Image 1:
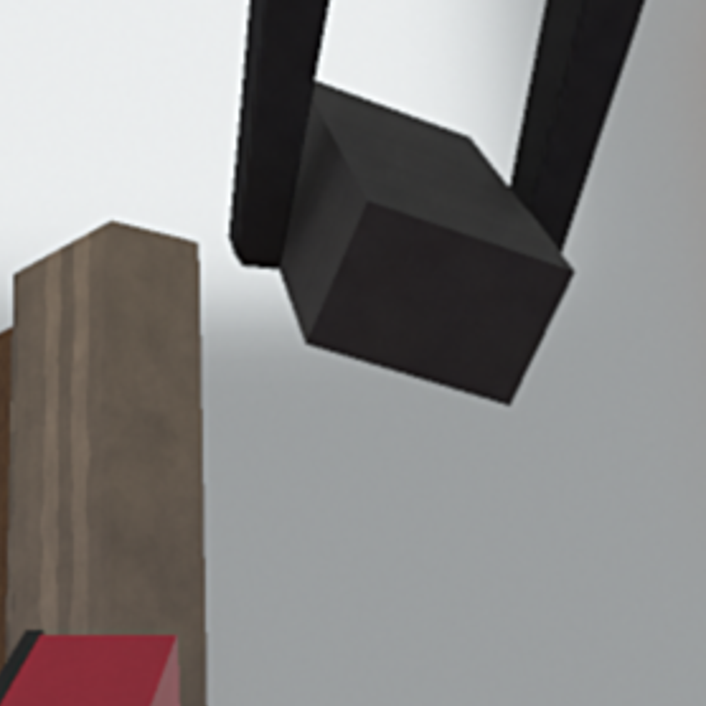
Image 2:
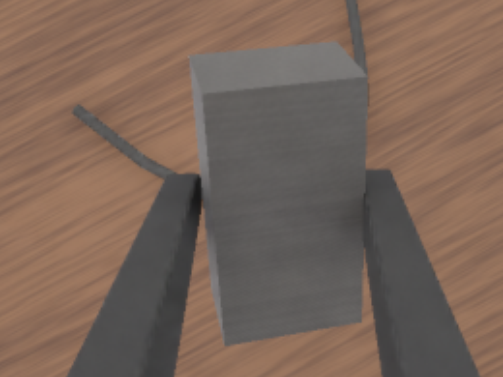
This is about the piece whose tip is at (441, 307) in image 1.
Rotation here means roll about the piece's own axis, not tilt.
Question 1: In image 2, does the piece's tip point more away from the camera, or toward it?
away
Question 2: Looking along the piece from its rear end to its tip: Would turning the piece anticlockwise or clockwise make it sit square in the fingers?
clockwise
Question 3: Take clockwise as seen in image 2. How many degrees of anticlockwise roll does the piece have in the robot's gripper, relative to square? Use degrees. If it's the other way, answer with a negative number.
13
